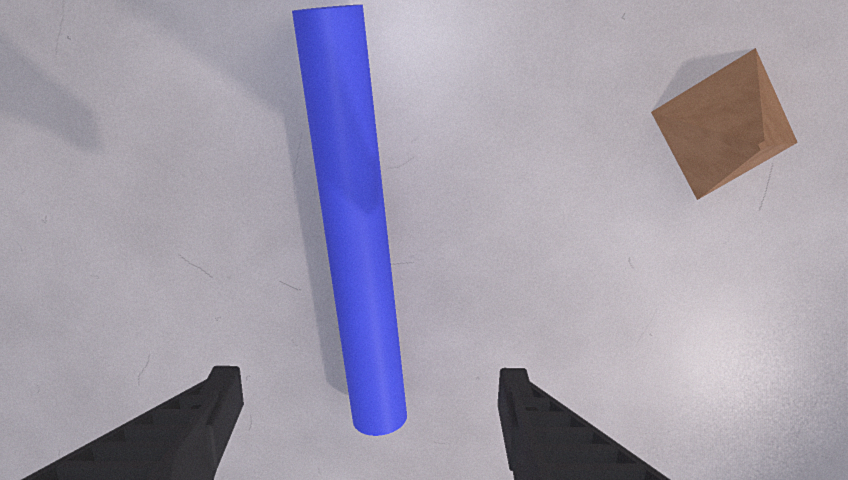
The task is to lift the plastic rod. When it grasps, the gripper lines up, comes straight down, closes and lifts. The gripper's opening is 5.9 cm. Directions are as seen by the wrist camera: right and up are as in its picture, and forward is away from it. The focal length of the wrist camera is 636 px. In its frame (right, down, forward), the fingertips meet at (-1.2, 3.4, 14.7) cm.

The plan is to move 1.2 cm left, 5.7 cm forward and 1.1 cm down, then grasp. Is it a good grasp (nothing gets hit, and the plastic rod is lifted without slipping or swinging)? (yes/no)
yes

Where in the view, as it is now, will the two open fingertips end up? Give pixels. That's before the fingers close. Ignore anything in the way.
(256, 380) and (440, 381)

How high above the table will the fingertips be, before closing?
0.9 cm

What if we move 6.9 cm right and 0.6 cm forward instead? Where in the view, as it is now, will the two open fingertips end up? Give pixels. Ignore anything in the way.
(536, 380) and (781, 381)

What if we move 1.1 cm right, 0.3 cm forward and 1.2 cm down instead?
(291, 432) and (541, 433)

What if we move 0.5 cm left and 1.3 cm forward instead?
(237, 373) and (473, 375)

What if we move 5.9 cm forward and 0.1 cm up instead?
(294, 341) and (476, 343)

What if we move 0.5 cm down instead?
(242, 408) and (498, 409)

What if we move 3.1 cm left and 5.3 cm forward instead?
(191, 346) and (380, 348)

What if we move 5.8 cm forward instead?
(294, 344) and (477, 345)
